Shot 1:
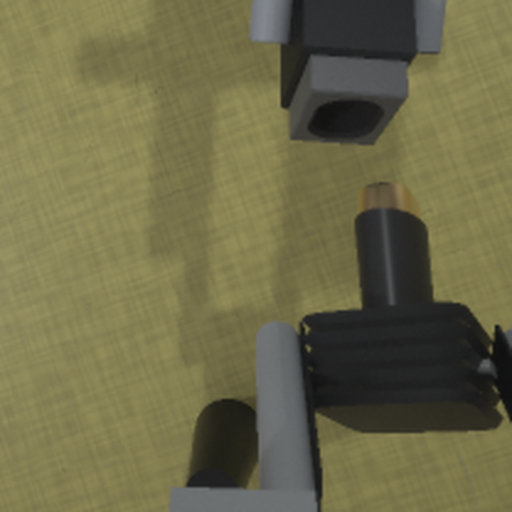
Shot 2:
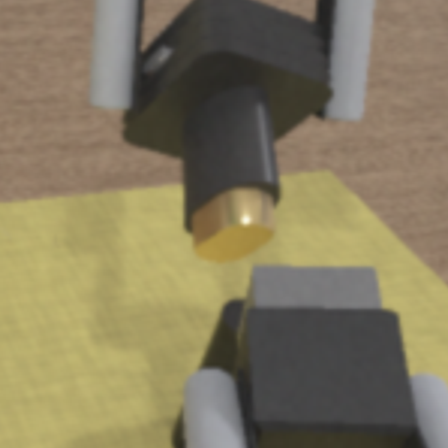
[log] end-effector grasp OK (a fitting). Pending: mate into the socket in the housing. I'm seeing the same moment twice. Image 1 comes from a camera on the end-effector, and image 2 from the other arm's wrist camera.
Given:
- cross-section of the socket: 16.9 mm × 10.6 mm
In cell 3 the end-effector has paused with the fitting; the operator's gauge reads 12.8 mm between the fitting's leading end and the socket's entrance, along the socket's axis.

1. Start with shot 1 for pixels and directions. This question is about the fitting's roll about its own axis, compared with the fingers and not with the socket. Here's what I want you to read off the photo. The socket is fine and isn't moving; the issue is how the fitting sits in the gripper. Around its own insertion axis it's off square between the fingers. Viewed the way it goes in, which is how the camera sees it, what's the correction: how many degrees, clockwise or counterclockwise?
23.6 degrees clockwise
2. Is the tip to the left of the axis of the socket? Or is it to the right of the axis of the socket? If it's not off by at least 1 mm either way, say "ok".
right
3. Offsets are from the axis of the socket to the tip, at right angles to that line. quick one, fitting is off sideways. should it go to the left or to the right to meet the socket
to the left
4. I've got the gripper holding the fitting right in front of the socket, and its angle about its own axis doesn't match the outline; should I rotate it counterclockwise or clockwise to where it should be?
Rotate it 29.9° clockwise.
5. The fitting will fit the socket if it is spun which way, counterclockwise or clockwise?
clockwise
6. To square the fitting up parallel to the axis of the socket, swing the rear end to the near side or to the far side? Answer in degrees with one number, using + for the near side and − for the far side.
-4.6
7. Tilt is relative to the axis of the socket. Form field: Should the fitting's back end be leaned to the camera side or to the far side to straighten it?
The back end should be leaned 4.6° to the far side.
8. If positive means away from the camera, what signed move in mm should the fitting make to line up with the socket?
-6.7 mm
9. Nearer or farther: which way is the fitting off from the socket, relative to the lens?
Farther
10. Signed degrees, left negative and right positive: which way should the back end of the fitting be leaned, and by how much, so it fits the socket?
-2.1°
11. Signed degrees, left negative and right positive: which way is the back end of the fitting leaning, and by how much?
+2.1°
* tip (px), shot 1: [388, 198]
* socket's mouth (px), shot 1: [344, 120]
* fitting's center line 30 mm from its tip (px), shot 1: [403, 366]
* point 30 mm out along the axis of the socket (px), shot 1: [349, 284]
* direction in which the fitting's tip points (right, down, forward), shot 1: [0.04, -0.88, 0.48]
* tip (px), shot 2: [233, 244]
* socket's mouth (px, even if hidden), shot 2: [301, 303]
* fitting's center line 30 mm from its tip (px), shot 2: [221, 88]
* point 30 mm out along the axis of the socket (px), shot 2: [282, 140]
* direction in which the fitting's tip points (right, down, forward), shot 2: [-0.03, 0.84, -0.53]
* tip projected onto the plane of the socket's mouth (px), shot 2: [239, 317]
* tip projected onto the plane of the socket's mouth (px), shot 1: [385, 133]
